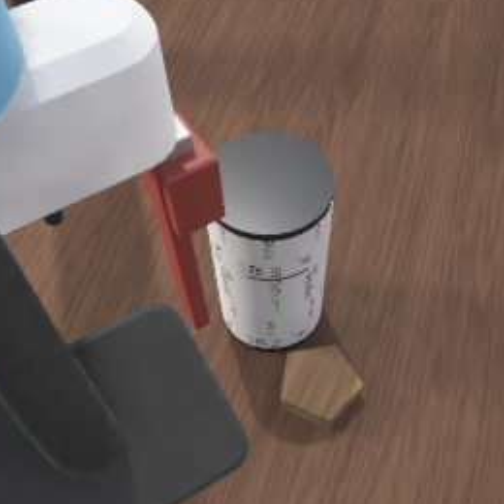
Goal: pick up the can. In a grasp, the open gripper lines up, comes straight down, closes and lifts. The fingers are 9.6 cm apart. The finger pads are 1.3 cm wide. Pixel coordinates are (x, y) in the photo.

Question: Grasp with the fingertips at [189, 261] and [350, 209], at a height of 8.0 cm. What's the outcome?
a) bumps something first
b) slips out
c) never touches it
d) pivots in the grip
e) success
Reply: e
